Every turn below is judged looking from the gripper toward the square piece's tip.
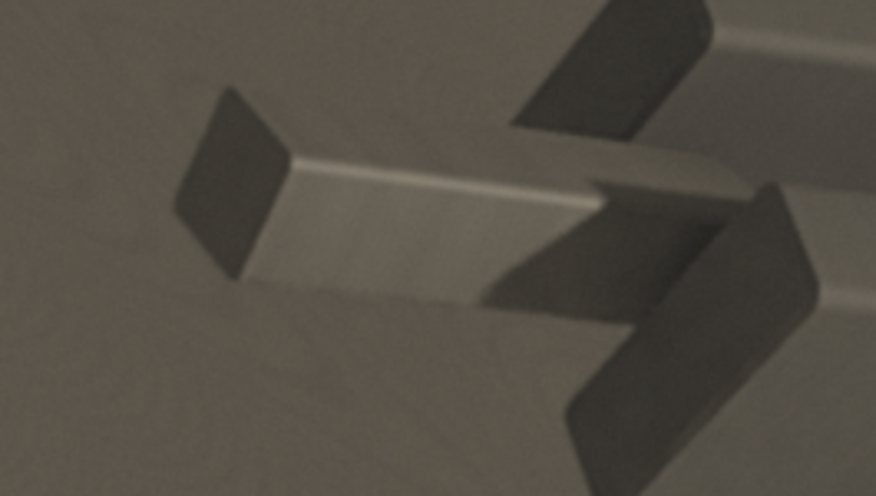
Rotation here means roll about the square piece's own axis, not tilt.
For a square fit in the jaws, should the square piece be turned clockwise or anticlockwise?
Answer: anticlockwise

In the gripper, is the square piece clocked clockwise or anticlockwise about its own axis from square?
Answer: clockwise
